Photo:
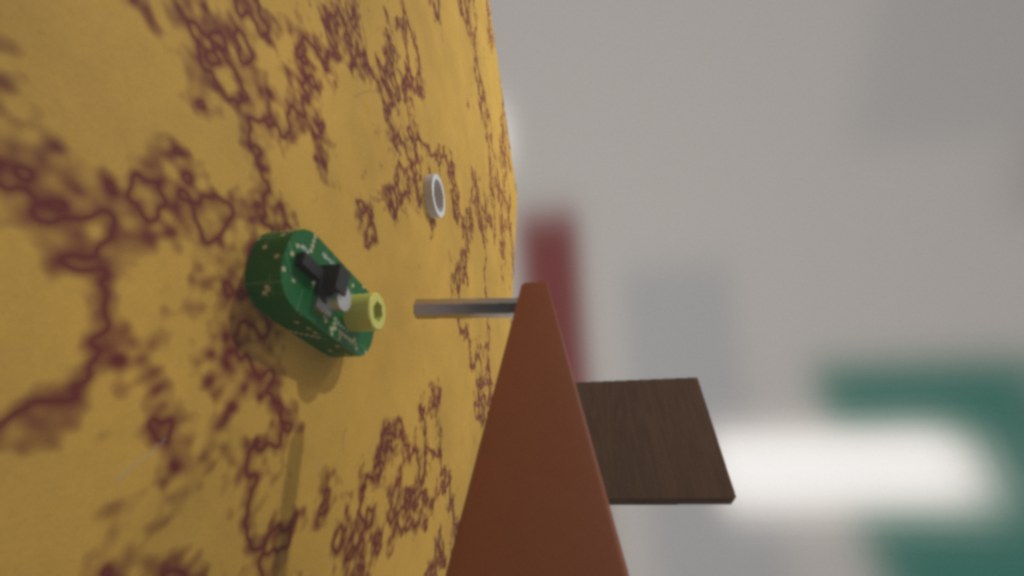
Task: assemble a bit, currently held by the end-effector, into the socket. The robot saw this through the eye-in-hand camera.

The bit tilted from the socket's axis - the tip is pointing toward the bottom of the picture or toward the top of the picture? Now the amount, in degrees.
3 deg up

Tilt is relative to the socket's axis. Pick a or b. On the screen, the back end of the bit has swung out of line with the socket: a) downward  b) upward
a

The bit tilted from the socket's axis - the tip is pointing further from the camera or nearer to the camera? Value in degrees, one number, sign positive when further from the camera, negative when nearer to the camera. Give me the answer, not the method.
-8
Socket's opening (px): (378, 311)
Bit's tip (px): (415, 309)
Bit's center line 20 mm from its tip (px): (478, 308)
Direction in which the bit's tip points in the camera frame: [-1.00, 0.01, -0.02]
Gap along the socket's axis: 12 mm
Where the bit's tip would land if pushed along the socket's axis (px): (377, 311)
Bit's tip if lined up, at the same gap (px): (415, 309)
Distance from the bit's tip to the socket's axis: 0 mm
